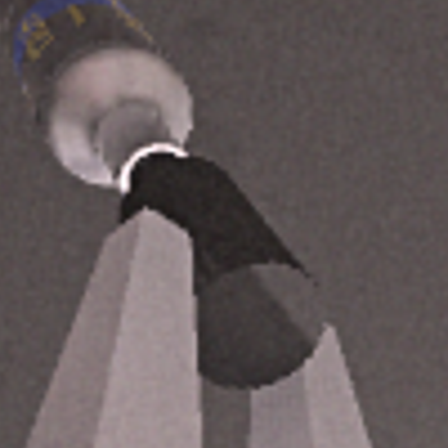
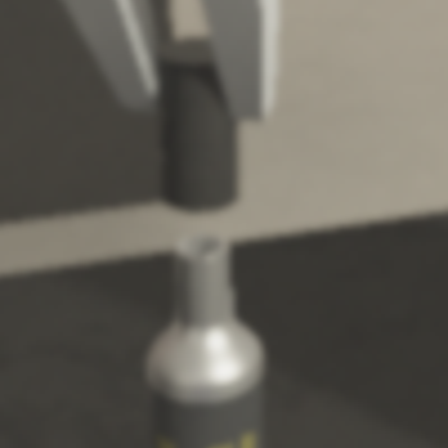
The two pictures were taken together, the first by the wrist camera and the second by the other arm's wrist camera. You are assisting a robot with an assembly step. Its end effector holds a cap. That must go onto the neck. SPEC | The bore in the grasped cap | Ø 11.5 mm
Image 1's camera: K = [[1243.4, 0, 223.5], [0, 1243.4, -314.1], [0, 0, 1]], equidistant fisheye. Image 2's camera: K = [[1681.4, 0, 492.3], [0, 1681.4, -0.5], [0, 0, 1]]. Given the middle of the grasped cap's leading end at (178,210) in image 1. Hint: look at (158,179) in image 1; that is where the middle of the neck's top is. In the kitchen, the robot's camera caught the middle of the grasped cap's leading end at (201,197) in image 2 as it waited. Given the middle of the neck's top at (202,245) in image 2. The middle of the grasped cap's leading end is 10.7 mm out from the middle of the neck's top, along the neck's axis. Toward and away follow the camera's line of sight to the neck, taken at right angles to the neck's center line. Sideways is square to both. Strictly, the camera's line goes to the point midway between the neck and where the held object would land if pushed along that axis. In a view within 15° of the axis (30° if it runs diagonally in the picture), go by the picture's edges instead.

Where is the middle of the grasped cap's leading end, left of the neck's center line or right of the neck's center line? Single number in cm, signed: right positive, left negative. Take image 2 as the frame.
0.00
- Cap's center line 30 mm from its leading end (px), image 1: (251,321)
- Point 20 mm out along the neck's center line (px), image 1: (198,241)
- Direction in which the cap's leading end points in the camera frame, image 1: [-0.29, -0.01, 0.96]
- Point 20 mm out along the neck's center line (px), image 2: (200,154)
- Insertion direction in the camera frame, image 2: [-0.03, 0.95, 0.32]
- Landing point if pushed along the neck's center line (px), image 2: (202,244)
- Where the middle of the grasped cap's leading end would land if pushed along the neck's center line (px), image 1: (158,179)
